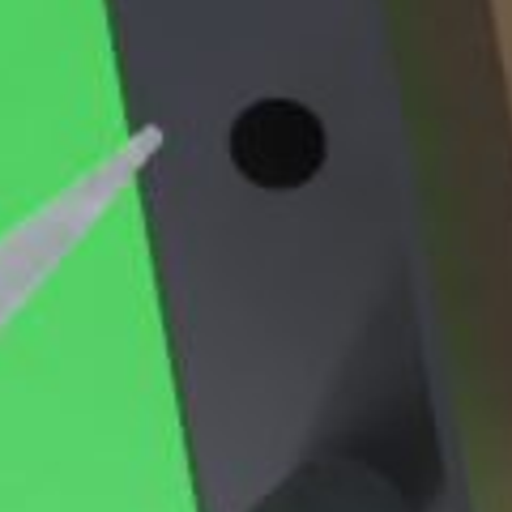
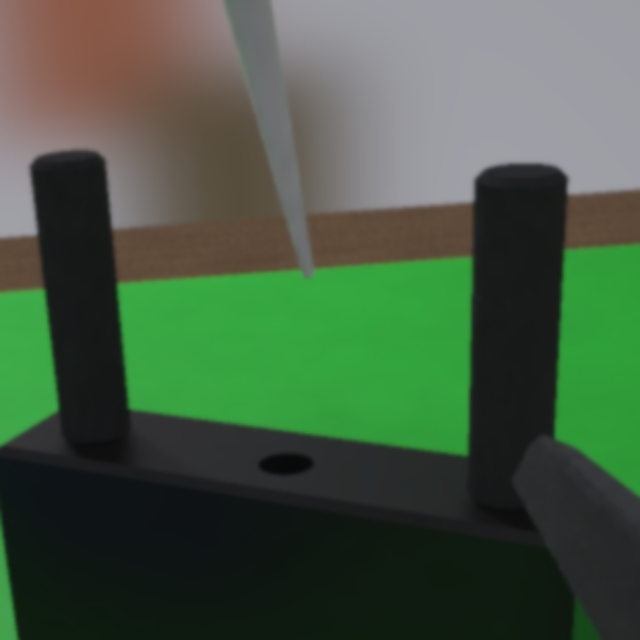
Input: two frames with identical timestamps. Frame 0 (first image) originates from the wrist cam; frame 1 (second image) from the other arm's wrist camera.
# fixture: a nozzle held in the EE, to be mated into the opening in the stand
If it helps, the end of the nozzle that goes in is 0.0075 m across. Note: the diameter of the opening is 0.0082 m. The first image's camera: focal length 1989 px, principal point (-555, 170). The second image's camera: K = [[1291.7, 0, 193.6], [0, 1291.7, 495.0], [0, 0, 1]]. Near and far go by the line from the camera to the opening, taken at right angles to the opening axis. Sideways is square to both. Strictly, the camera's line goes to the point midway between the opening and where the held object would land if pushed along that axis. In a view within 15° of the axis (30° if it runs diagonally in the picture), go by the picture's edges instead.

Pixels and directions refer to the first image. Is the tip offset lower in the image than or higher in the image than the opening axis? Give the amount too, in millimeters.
higher, 4.3 mm

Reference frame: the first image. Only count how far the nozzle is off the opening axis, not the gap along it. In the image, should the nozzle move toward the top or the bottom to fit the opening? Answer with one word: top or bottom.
bottom

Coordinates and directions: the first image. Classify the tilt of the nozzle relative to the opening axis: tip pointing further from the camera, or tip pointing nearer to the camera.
nearer

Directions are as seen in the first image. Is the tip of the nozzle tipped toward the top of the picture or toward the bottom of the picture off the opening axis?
up

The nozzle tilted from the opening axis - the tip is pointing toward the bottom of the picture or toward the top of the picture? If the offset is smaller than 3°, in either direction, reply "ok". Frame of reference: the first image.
up

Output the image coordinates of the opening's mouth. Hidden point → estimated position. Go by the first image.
(277, 144)

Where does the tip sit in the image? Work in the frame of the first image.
(153, 135)

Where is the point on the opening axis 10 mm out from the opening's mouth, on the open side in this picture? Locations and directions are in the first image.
(244, 158)

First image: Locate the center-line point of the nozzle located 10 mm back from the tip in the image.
(85, 198)

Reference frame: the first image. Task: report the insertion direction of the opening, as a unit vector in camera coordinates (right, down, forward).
[0.60, -0.13, 0.79]

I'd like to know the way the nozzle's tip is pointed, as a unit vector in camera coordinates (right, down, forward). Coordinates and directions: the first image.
[0.69, -0.48, 0.54]

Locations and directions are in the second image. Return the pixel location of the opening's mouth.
(286, 464)

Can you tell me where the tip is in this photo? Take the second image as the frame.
(309, 277)

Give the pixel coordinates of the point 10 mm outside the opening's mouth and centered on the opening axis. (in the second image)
(283, 400)

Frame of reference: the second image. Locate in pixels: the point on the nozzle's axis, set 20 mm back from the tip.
(277, 134)

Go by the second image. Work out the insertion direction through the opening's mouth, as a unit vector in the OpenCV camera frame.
[0.07, 0.91, 0.42]

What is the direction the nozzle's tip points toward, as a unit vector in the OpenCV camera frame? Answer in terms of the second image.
[0.22, 0.98, 0.01]

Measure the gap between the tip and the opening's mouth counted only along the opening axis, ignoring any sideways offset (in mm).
28.0 mm

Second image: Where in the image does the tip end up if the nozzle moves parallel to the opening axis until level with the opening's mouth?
(315, 465)

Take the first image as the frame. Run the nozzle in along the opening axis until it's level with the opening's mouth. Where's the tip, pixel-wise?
(256, 98)
